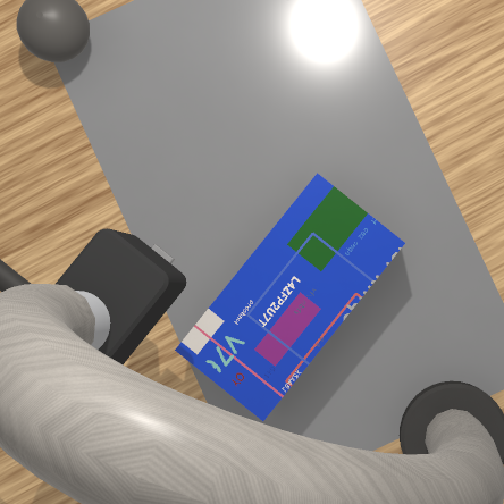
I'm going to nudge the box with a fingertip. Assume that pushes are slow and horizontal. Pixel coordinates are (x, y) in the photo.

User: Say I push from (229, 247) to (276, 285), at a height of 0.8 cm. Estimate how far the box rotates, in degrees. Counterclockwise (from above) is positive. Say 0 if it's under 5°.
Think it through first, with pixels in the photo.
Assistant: In the photo, it goes mostly right.
The center of mass is at (293, 296).
The push's line passes through the center of mass.
Pushing right, through the center of mass, slides it with almost no turn.
Answer: 0
